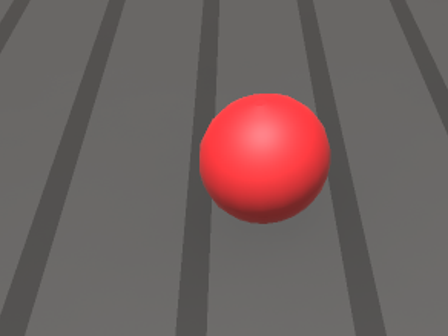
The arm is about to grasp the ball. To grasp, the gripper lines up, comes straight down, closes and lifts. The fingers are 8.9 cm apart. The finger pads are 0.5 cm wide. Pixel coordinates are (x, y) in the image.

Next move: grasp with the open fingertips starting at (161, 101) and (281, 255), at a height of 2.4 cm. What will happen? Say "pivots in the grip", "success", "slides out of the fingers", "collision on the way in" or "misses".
slides out of the fingers
